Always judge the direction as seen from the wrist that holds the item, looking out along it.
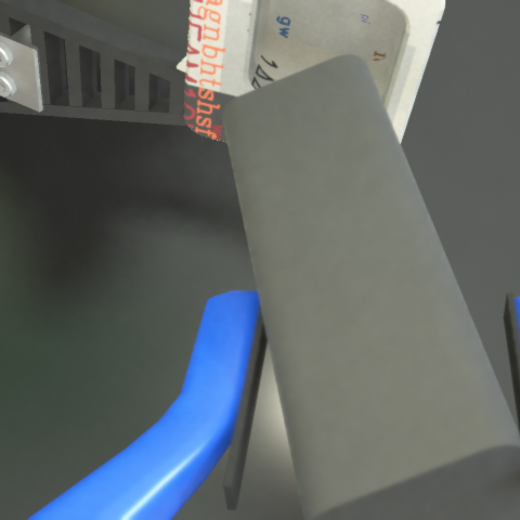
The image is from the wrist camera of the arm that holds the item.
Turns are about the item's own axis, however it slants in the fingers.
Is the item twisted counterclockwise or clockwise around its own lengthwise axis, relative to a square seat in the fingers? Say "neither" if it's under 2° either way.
counterclockwise
